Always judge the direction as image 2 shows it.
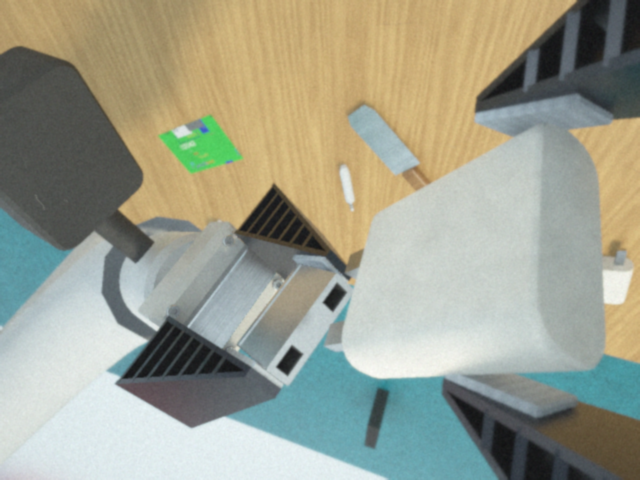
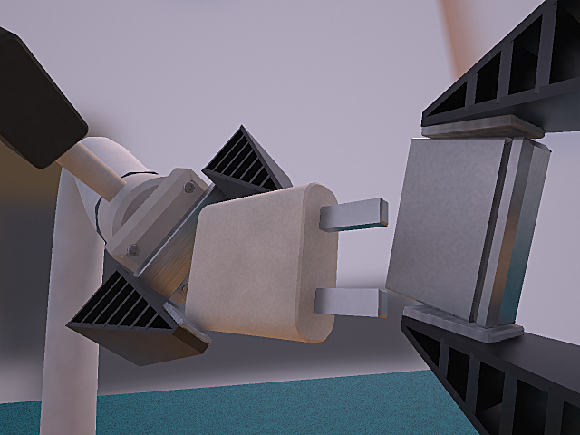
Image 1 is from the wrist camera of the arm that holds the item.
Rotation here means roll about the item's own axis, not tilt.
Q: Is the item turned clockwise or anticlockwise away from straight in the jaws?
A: anticlockwise
